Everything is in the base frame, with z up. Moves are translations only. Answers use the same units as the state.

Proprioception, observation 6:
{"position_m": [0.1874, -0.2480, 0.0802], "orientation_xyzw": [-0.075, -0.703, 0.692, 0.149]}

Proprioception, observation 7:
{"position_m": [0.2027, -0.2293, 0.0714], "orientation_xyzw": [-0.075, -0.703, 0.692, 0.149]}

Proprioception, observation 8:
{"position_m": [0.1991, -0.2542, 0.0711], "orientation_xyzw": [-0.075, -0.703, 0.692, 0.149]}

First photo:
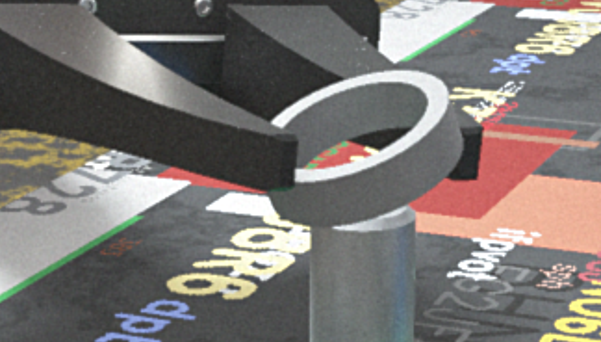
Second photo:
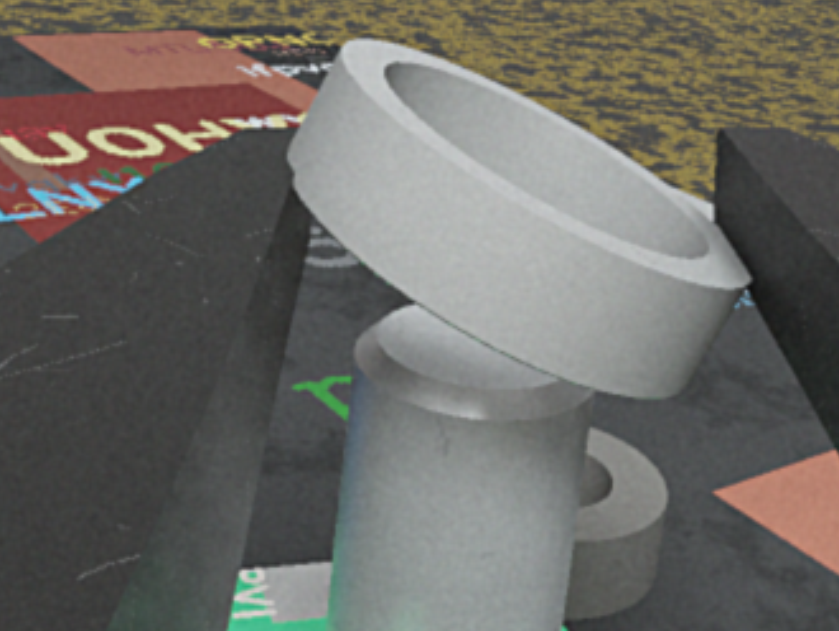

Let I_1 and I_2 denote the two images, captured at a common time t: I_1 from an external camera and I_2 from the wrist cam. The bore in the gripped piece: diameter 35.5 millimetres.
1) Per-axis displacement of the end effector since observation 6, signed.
[0.0117, -0.0062, -0.0091]
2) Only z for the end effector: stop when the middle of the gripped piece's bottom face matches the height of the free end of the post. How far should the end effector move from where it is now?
[0.0000, 0.0000, -0.0083]
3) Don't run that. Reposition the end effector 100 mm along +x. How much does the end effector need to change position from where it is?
[0.1000, 0.0000, 0.0000]
